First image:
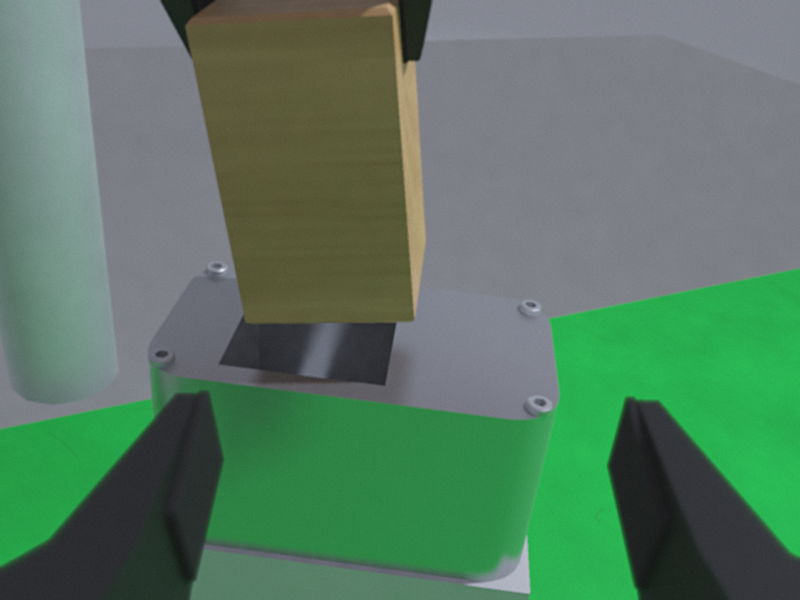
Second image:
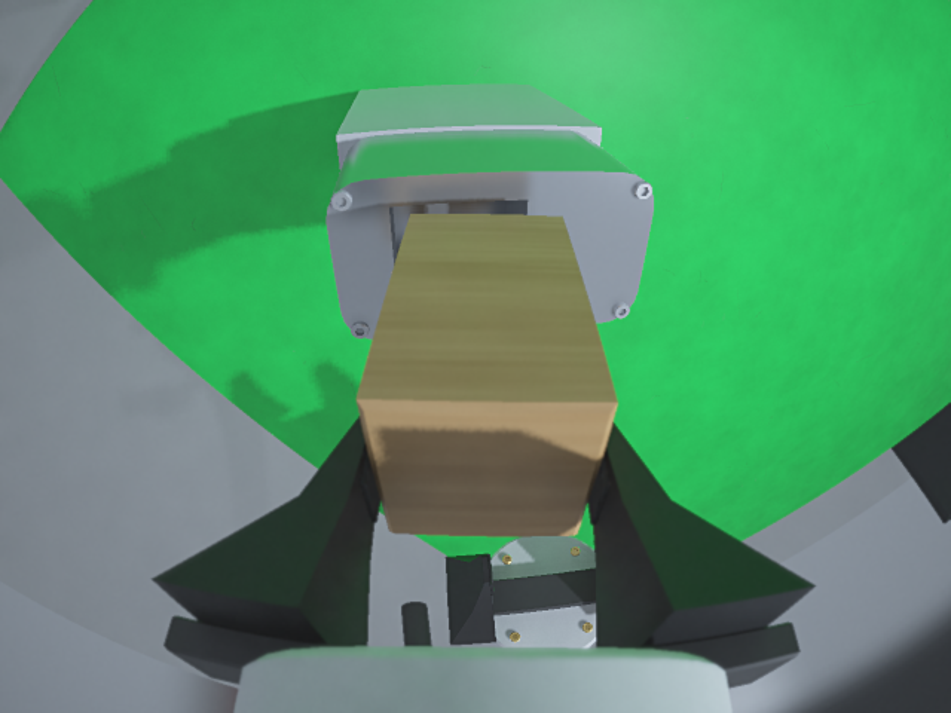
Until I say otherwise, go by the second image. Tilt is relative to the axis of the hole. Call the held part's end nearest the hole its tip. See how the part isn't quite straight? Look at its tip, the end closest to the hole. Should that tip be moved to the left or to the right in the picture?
Left
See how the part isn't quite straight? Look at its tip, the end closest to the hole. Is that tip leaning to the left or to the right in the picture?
Right
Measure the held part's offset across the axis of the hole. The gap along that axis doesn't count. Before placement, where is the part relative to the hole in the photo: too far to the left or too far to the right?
It's too far to the right.
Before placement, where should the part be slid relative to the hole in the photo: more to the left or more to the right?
It should be slid more to the left.
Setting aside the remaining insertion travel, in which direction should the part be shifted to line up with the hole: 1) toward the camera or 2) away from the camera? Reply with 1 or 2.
2
